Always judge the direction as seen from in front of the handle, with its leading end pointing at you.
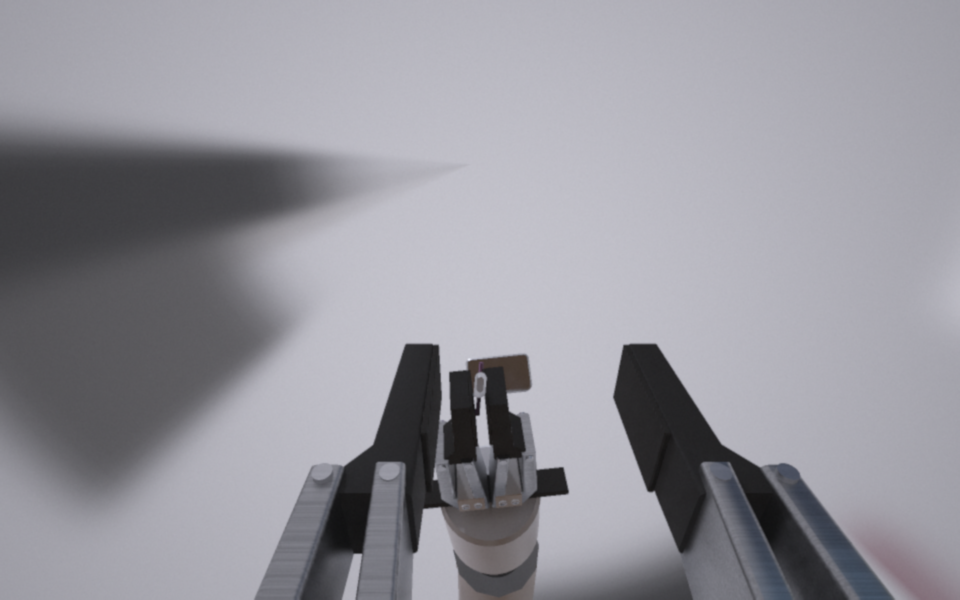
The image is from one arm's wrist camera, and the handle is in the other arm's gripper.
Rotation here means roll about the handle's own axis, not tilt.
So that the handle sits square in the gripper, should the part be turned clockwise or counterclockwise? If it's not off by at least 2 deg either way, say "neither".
Counterclockwise

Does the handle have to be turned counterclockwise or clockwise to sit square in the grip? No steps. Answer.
Counterclockwise

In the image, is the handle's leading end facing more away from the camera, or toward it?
Toward
